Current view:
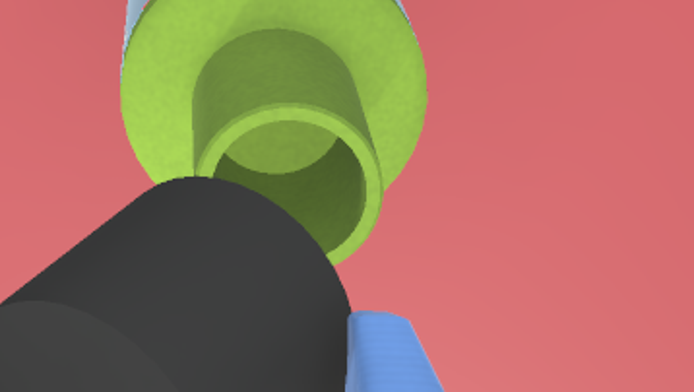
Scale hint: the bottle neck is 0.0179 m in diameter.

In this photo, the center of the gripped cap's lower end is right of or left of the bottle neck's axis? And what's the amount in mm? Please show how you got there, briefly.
Leading end at (229, 306), bottle neck at (288, 192)
Gap along the axis ≈ 19.1 mm
Pushed straight on, it lands at (222, 197)
Its miss has a component of 66.7 px left
Scale that way ≈ 10.58 px/mm
Offset = 66.7 / 10.58 = 6.3 mm
Answer: left, 6.3 mm
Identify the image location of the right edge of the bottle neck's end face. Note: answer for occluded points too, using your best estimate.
(383, 183)
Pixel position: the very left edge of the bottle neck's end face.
(194, 201)
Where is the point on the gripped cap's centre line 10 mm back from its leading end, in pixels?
(166, 367)
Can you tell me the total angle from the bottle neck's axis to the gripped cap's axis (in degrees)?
30°
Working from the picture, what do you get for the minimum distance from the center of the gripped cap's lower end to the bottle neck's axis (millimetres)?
6.3 mm
